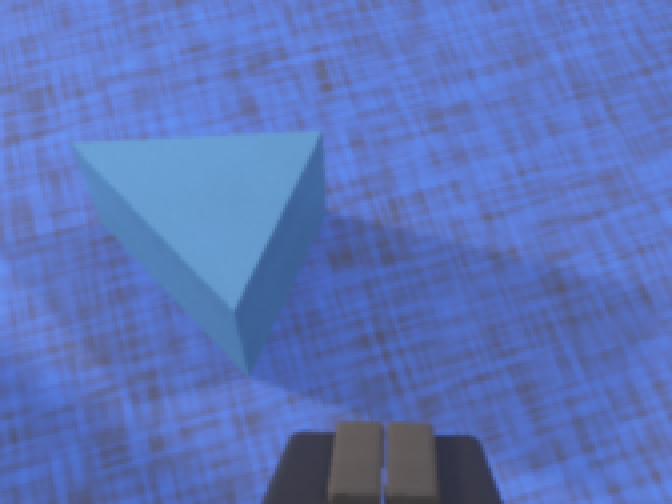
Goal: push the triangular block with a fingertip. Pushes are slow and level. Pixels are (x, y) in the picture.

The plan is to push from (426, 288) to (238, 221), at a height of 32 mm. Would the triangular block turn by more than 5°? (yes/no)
no
